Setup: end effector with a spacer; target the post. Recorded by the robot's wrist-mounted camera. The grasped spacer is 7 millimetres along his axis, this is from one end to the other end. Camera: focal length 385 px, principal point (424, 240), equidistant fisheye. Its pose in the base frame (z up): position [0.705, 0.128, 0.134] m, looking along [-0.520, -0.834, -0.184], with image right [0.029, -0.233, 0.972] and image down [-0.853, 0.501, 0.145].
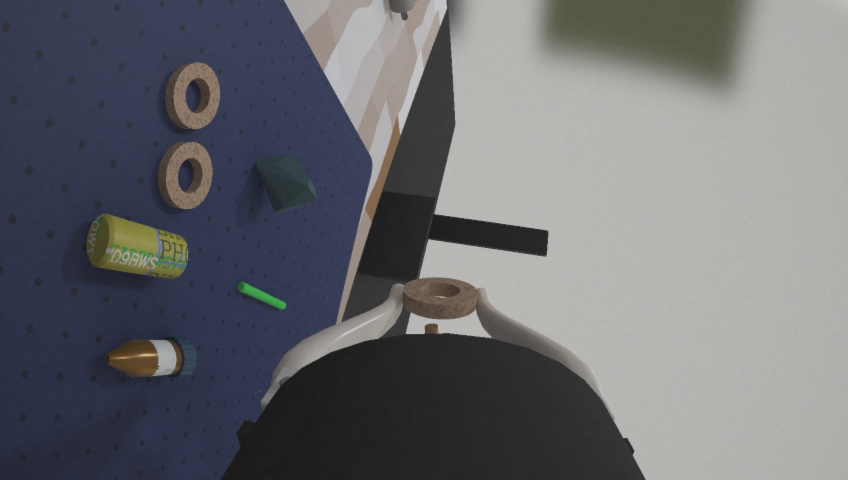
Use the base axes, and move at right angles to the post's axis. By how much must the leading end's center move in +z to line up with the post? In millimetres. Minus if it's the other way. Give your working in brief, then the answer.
Move right ≈ -4.9 mm, along [0.12, -0.27, 0.96]
Move away from the camera ≈ 5.6 mm, along [-0.35, -0.91, -0.22]
z: -4.9 × 0.96 + 5.6 × -0.22 = -5.9 mm
=> -5.9
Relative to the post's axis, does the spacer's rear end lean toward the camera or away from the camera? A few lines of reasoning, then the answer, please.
If it were straight, the spacer would be seen about 69° from end-on
It's seen about 67° from end-on
Its rear end leans 69 - 67 = 2° toward the camera, so its leading end points away from the camera
=> Toward
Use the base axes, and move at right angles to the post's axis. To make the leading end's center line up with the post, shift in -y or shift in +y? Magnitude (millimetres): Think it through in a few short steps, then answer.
Move right ≈ -4.9 mm, along [0.12, -0.27, 0.96]
Move away from the camera ≈ 5.6 mm, along [-0.35, -0.91, -0.22]
y: -4.9 × -0.27 + 5.6 × -0.91 = -3.8 mm
=> -y, 3.8 mm
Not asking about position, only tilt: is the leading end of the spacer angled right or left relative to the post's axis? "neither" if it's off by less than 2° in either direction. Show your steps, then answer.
Leading end at (439, 303)
10 mm back along its center line: (440, 283)
If it were straight, that would be at (437, 282)
The difference has a component of 3.0 px right
At about 2.26 px/mm, that's 3.0 / 2.26 = 1.3 mm
Its rear end leans asin(1.3 / 10) = 7° that way, so its leading end points left
=> Left
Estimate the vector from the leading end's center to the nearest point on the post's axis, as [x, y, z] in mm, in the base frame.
[-2.5, -3.8, -5.9]
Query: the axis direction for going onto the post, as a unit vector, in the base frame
[-0.93, 0.31, 0.20]
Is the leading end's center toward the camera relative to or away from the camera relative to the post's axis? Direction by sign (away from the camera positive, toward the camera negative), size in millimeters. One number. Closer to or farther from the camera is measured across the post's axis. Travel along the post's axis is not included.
-5.6
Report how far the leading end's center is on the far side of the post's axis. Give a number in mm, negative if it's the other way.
-5.6
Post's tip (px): (431, 326)
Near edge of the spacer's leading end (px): (441, 319)
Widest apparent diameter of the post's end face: 13 px
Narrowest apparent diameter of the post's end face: 5 px
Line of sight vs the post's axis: 66°
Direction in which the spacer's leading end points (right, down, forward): [-0.04, 0.97, 0.24]
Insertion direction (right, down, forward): [0.10, 0.98, 0.19]
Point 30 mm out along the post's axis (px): (425, 265)
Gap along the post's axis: 13.0 mm
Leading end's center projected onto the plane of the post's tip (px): (441, 329)
